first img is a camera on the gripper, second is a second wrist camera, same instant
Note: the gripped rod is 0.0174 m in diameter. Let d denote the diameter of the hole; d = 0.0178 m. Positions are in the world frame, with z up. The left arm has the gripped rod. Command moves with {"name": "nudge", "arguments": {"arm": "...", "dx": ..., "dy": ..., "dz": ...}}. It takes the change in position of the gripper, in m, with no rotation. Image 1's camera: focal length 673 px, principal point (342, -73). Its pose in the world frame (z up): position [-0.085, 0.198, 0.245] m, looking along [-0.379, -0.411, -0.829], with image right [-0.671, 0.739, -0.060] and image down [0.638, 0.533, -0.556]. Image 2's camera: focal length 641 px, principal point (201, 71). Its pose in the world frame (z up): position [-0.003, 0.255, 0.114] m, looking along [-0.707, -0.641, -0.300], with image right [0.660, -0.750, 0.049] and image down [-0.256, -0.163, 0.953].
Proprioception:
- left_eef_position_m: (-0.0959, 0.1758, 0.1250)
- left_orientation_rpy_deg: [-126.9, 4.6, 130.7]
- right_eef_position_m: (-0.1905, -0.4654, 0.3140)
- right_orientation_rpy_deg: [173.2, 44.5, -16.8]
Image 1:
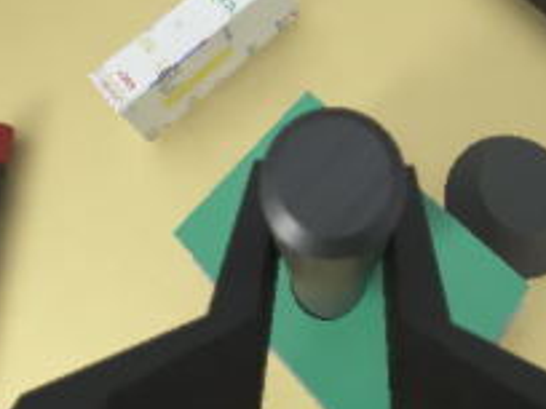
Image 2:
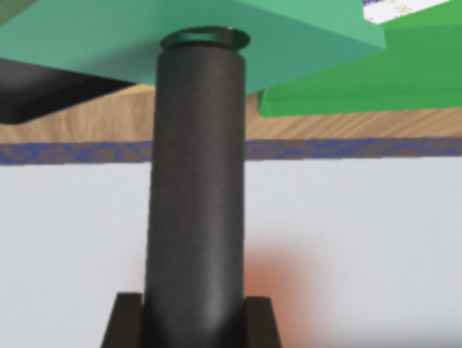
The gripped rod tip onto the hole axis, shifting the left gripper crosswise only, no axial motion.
{"name": "nudge", "arguments": {"arm": "left", "dx": 0.0006, "dy": -0.0006, "dz": 0.0000}}
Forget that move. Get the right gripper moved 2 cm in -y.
{"name": "nudge", "arguments": {"arm": "right", "dx": 0.0000, "dy": -0.0200, "dz": 0.0000}}
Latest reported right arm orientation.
[173.2, 44.5, -16.8]
